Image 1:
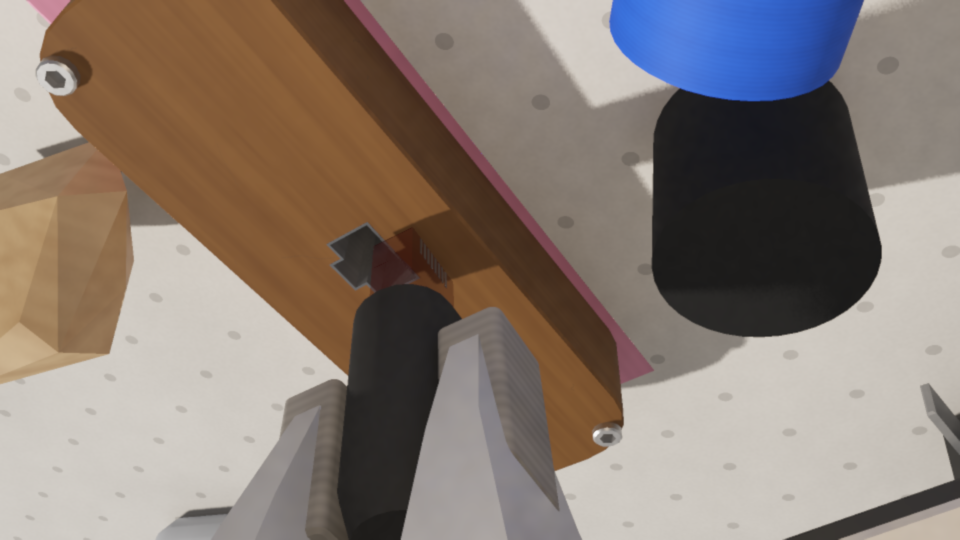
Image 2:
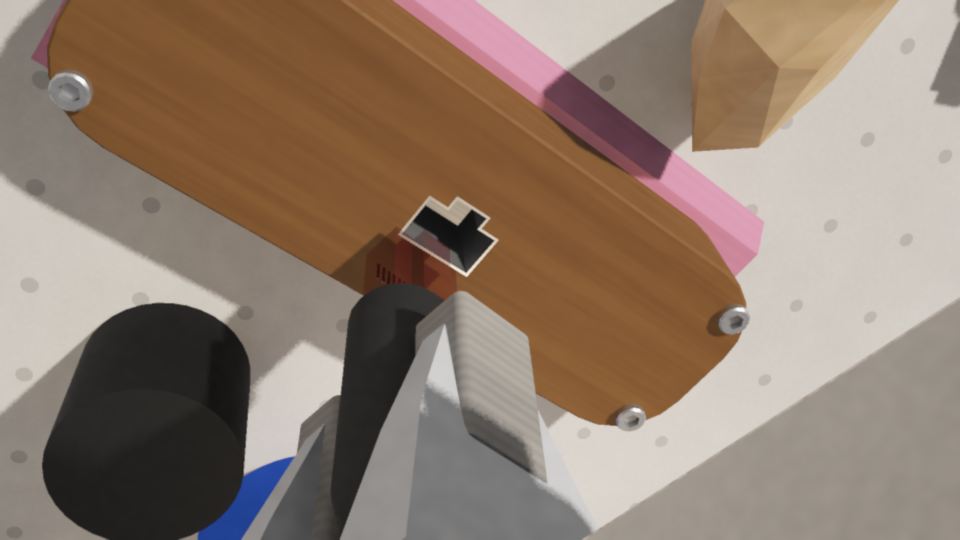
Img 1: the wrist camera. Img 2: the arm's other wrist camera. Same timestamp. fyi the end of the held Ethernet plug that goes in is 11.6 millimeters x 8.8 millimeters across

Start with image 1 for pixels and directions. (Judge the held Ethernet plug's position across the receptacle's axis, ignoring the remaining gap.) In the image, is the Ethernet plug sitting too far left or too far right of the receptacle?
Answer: Right

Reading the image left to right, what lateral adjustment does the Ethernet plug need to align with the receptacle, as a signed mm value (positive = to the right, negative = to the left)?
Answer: -5.9 mm

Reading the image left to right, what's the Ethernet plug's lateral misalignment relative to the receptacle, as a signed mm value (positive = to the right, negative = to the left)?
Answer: +5.9 mm

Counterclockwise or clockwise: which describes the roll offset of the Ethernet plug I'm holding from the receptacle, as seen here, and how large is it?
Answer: Clockwise, 5.4°.

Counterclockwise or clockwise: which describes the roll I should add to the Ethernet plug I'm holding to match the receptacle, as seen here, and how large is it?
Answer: Counterclockwise, 5.4°.

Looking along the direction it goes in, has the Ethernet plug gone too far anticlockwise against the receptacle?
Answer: No

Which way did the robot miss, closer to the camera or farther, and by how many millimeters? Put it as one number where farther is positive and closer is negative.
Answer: -2.2 mm

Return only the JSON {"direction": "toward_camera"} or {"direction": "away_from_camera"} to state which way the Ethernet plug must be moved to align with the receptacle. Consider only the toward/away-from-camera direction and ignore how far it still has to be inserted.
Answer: {"direction": "away_from_camera"}

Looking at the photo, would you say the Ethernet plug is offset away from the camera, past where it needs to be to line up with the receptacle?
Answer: No

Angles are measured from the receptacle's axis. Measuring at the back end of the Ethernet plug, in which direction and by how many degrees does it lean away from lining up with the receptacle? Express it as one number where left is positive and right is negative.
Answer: -4.0°

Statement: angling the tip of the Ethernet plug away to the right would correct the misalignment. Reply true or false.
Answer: true

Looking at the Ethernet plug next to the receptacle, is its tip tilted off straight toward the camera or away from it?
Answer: Its tip is tilted off away from the camera.

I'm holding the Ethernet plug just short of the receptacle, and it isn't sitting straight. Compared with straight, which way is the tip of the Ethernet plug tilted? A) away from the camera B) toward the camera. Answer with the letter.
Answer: A
